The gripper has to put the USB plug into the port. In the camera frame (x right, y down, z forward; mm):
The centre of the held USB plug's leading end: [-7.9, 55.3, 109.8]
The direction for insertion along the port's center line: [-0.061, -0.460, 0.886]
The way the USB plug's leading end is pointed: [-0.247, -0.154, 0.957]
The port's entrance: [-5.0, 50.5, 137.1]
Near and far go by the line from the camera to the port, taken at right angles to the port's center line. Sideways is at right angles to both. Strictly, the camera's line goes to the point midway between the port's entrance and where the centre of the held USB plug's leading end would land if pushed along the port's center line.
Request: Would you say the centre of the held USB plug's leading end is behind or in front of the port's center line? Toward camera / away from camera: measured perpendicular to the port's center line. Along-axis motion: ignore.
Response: in front

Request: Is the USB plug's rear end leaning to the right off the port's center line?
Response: yes

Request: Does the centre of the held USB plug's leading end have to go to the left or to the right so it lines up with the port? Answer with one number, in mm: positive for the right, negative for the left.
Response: 5

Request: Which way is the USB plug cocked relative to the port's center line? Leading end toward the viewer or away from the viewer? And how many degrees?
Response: away, 18.1°
